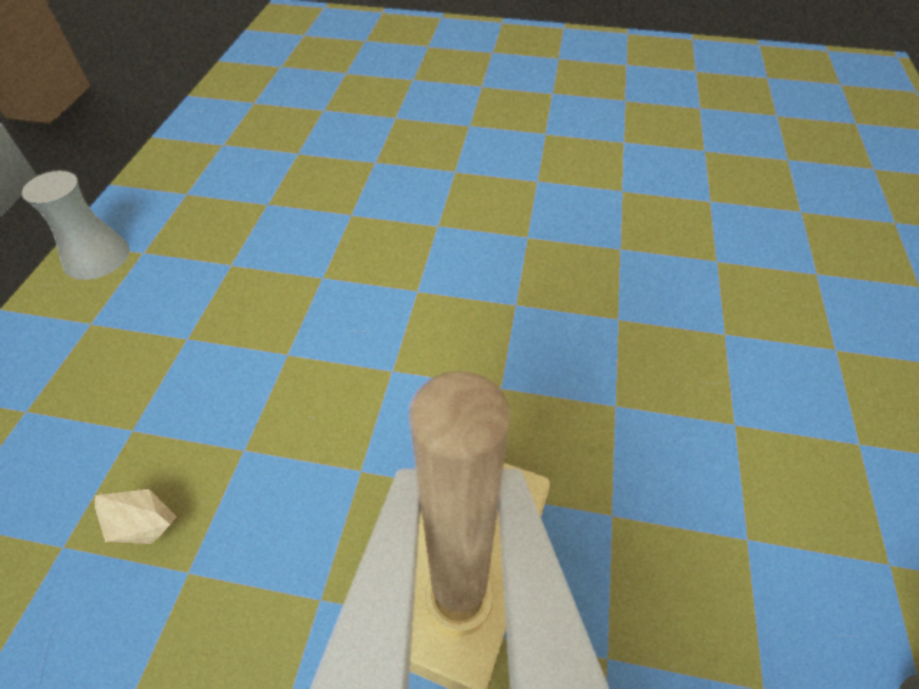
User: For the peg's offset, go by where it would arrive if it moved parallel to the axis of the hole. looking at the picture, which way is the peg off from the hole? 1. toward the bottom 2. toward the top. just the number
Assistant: 1
